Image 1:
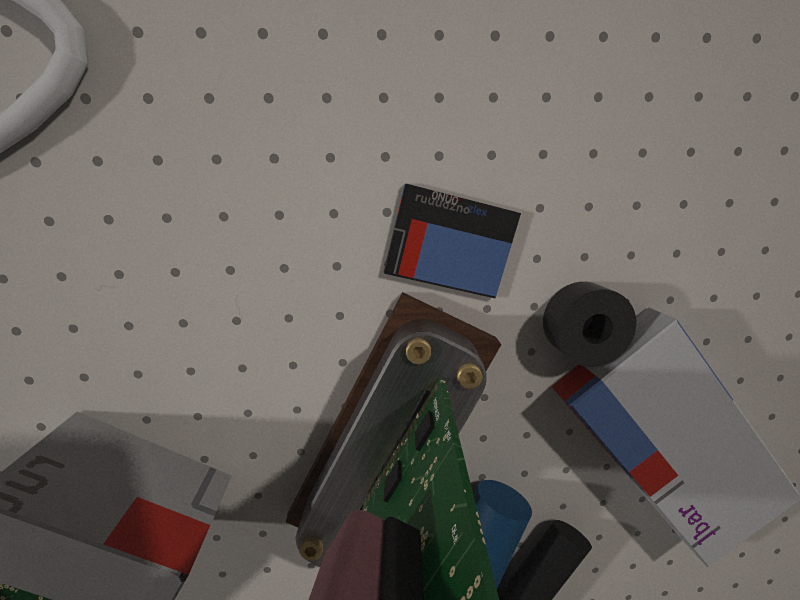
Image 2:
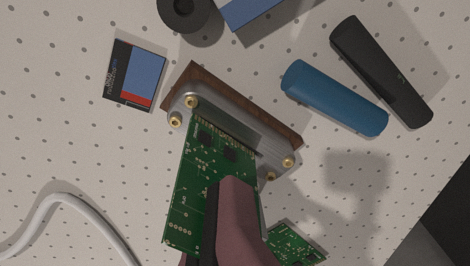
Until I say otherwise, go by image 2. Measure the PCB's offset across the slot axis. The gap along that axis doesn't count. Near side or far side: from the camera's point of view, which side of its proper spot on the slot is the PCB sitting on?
Near side

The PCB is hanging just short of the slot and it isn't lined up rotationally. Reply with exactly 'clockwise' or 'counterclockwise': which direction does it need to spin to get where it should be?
counterclockwise

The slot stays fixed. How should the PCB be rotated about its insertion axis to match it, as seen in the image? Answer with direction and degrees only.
counterclockwise 2 degrees

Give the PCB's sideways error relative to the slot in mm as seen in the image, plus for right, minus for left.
-4.0 mm

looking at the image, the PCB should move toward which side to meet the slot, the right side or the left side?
the right side
